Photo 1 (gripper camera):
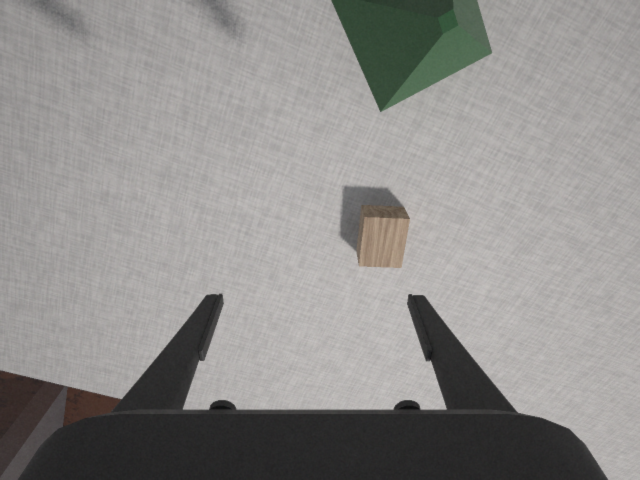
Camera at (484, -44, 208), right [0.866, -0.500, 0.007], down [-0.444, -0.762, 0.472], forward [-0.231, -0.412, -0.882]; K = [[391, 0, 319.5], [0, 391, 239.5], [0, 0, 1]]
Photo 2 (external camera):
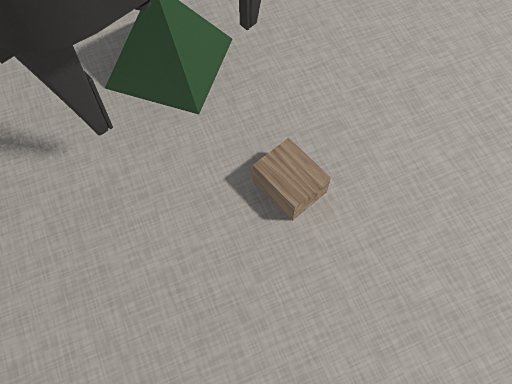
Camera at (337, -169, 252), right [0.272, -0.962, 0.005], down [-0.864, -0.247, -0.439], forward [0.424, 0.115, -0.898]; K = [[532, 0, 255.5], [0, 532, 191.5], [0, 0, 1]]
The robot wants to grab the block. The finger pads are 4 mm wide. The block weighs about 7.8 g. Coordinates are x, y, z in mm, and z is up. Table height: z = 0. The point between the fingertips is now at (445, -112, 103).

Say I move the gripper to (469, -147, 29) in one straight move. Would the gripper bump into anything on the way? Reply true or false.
false

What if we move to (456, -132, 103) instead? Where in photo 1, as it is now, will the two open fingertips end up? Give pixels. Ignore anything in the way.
(286, 325) and (462, 326)

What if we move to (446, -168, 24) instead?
(314, 283) and (421, 284)

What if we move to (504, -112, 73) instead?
(373, 182) and (540, 183)

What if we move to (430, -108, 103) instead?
(180, 308) and (361, 309)
